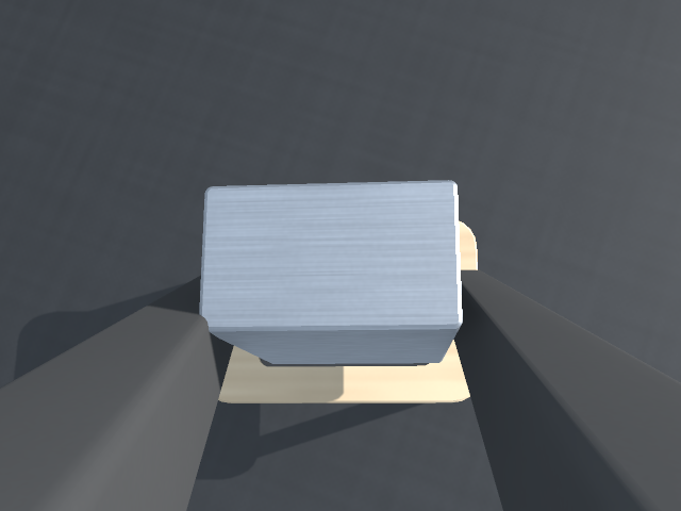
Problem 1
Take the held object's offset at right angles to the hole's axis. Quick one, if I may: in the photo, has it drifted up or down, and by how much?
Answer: Down, 2.0 mm
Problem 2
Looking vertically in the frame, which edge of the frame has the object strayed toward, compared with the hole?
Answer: The bottom edge
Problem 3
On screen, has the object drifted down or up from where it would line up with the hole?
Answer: Down
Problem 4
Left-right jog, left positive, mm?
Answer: 3.0 mm
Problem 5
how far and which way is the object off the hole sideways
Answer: 3.0 mm right
